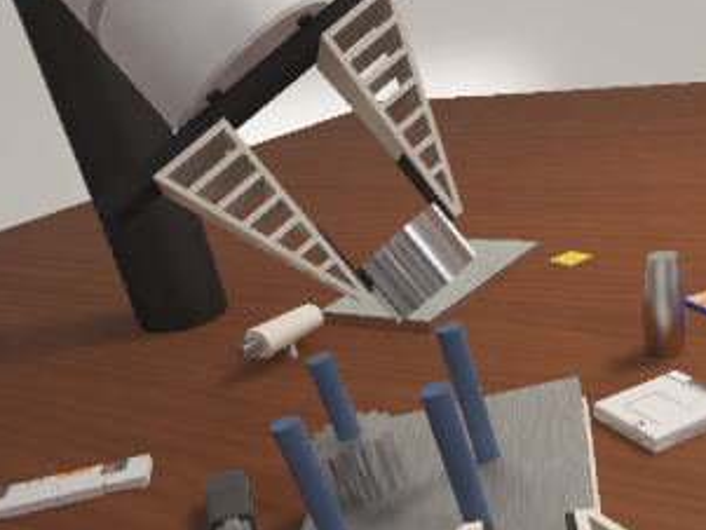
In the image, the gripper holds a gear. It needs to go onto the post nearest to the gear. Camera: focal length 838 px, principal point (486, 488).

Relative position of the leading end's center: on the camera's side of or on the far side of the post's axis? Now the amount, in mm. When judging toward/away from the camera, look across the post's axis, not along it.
Unclear from this view: probably between 5 mm to the camera's side and 5 mm to the far side. A closer look or another angle would help.

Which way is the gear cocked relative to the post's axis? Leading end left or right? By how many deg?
23° right

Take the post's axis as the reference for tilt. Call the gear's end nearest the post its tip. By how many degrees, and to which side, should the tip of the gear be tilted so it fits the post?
23° to the left

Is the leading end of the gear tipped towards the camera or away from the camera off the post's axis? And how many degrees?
13° towards

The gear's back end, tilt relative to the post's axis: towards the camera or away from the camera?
Away
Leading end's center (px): (436, 289)
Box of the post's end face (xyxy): [434, 321, 461, 333]
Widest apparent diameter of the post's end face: 28 px
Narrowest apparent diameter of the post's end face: 10 px
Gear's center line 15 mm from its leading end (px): (406, 252)
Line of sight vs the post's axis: 70°
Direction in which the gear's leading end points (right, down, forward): [0.64, 0.72, 0.27]
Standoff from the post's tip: 14 mm
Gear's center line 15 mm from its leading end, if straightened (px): (422, 244)
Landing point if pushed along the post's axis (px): (448, 328)
